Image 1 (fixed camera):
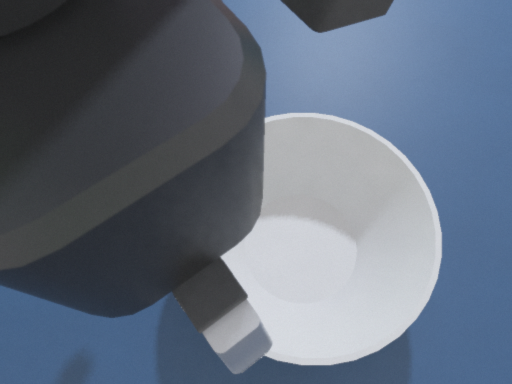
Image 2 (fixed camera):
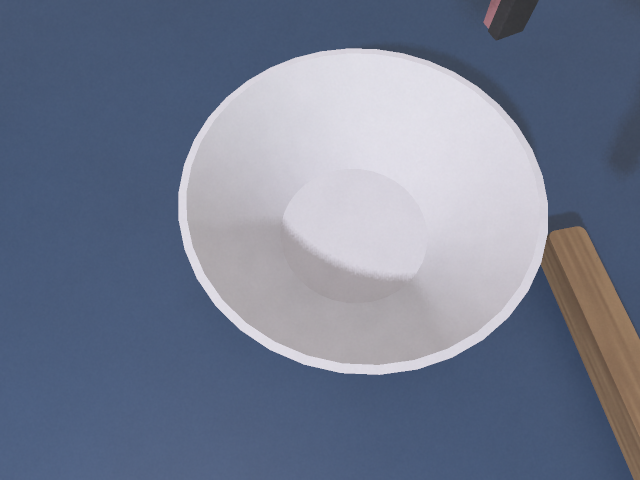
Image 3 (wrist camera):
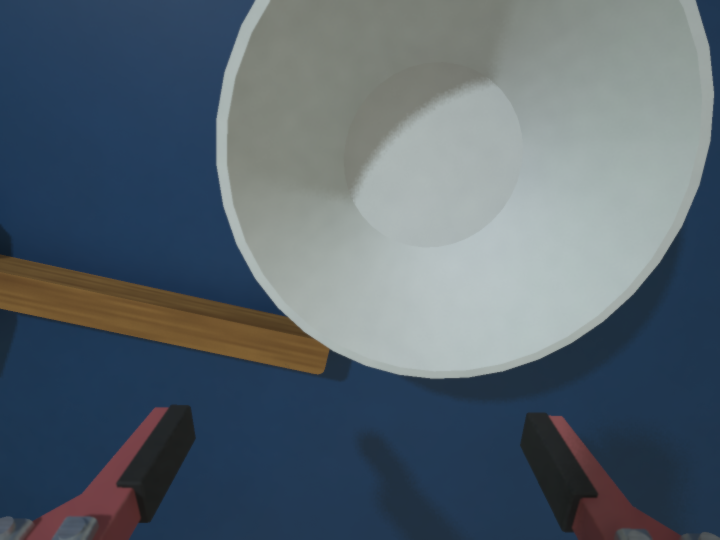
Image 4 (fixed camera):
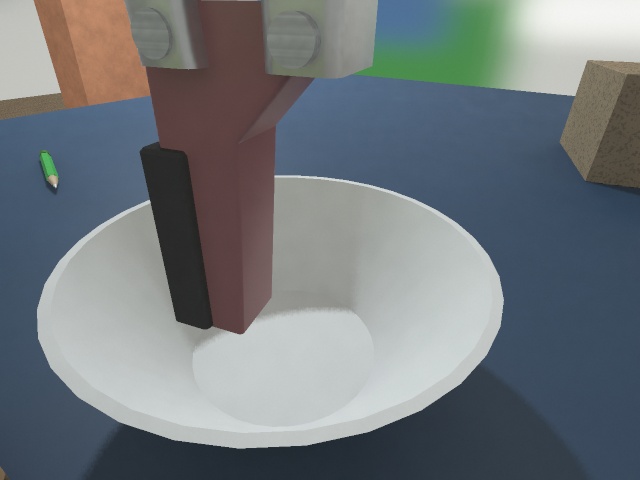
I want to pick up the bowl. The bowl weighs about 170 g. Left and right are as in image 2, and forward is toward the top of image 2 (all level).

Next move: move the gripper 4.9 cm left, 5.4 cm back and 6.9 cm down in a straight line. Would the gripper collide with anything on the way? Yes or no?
No
